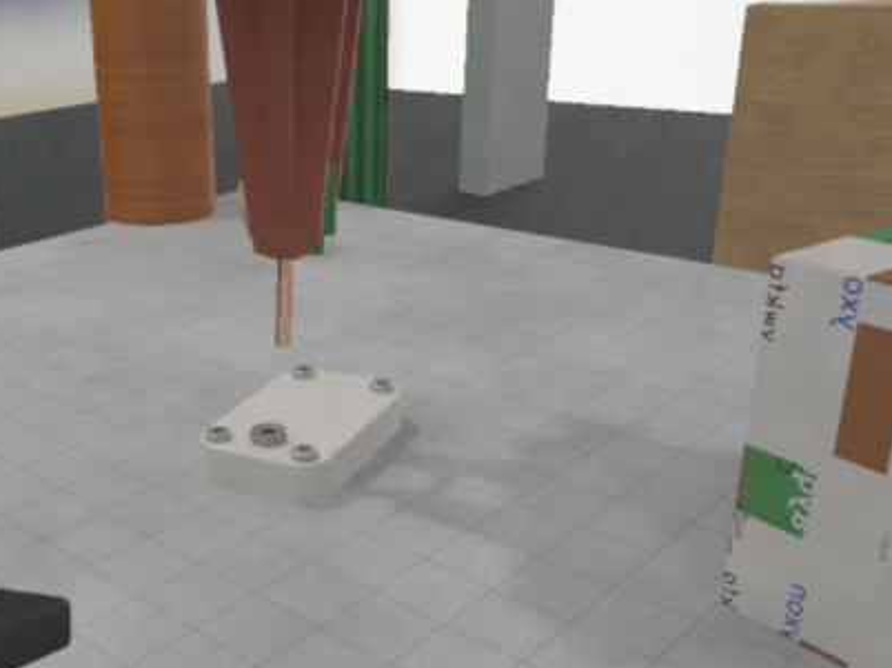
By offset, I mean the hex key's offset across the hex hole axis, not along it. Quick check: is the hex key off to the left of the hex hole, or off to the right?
It's off to the right.

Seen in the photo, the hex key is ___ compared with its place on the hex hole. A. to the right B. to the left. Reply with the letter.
A

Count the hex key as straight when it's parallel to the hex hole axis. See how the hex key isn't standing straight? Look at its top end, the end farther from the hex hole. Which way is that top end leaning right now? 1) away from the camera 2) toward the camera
1

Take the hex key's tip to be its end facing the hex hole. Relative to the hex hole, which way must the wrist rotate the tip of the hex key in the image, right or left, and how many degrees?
Right, 3 degrees

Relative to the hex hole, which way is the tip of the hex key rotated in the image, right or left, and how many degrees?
Left, 3 degrees
